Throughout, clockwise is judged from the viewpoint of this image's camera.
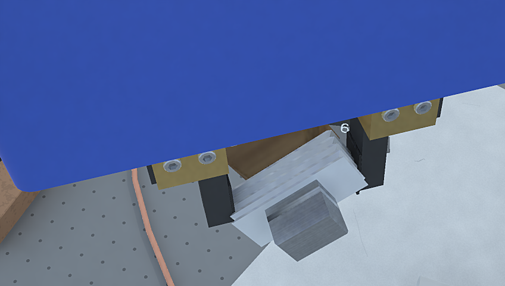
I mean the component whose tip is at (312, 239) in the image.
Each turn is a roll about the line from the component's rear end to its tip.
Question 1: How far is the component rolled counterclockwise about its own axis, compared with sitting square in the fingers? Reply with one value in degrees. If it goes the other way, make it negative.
29

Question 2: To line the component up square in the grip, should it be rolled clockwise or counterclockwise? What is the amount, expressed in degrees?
Clockwise, 29°
